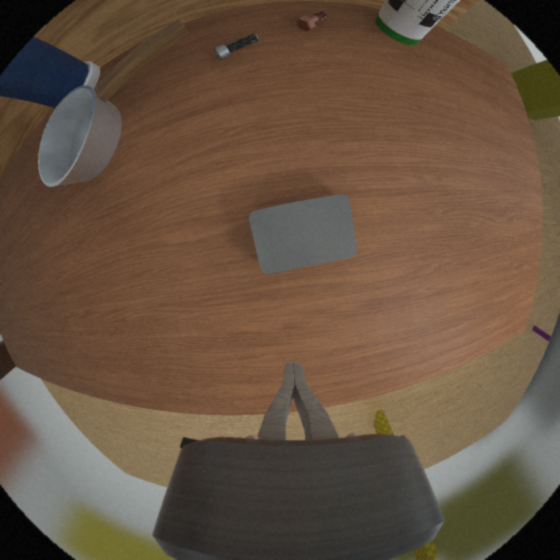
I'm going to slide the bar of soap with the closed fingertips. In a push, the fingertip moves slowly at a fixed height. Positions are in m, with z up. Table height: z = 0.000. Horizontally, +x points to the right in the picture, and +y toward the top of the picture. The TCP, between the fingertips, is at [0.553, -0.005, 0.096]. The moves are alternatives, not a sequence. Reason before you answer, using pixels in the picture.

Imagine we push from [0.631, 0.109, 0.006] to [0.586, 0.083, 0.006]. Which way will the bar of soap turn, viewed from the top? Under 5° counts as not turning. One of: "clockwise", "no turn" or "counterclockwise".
Center of mass: [303, 232]
Path: [372, 193] to [326, 217]
Looking along the push, its line passes 0.002 m right of the center of mass.
That leaves almost no lever to turn it.
Answer: no turn

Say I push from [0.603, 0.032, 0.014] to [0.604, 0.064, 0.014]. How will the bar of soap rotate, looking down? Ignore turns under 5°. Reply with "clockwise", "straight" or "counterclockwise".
Center of mass: [303, 232]
Path: [344, 274] to [347, 240]
Looking along the push, its line passes 0.039 m right of the center of mass.
Pushing on the right turns it counterclockwise.
Answer: counterclockwise

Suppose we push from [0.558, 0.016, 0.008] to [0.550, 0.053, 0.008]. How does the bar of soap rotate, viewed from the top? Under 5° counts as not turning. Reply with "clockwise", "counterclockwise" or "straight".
Center of mass: [303, 232]
Path: [293, 289] to [285, 250]
Looking along the push, its line passes 0.018 m left of the center of mass.
Pushing on the left turns it clockwise.
Answer: clockwise
